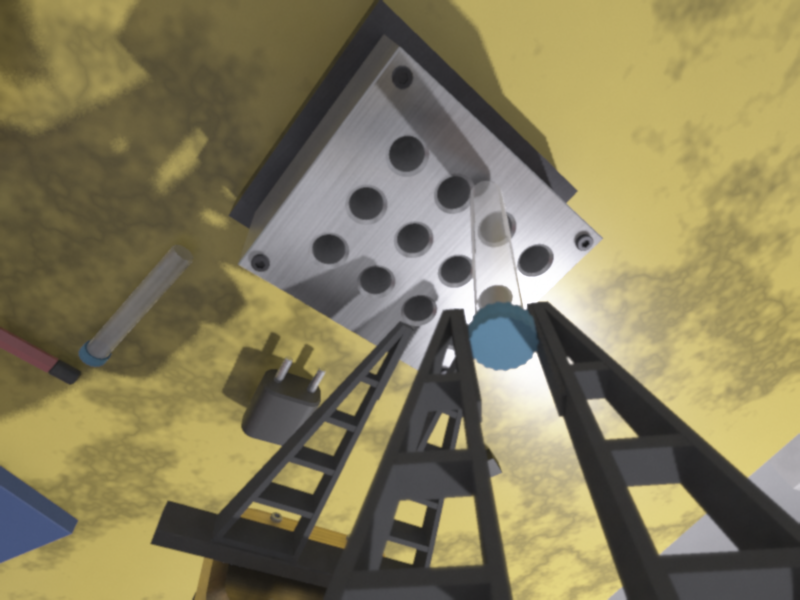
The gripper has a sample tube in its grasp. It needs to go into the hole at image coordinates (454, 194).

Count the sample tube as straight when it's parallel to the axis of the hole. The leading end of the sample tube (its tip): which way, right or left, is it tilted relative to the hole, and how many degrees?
Right, 13°
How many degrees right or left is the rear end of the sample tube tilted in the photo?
13° left.
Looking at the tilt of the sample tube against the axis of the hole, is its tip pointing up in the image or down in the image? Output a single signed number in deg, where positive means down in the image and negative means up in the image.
-1
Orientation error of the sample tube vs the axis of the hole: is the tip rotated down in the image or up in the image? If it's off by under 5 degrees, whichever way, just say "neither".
neither
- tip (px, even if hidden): (485, 195)
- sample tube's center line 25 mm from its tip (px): (489, 228)
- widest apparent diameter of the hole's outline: 36 px
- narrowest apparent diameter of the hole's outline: 32 px
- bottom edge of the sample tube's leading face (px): (484, 209)
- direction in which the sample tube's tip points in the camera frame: [0.10, -0.54, 0.83]
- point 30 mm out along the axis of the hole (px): (477, 231)
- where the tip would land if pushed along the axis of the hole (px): (483, 192)
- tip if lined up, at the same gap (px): (456, 197)
